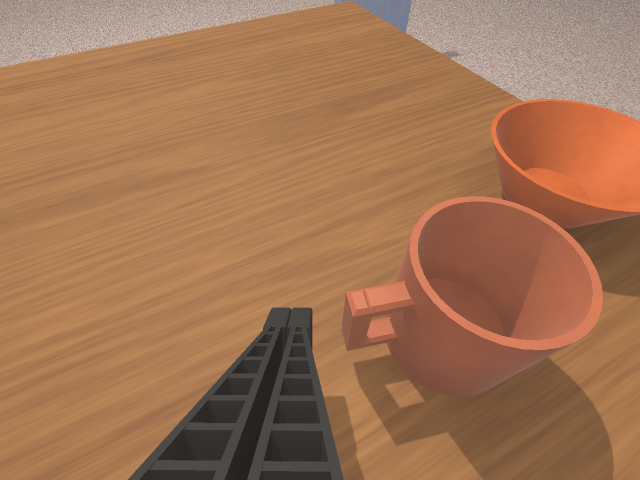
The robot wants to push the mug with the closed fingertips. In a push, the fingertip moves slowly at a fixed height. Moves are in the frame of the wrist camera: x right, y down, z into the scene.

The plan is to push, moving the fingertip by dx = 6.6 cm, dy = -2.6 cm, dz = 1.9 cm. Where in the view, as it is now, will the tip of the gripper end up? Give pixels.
(413, 271)

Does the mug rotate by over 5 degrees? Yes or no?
Yes
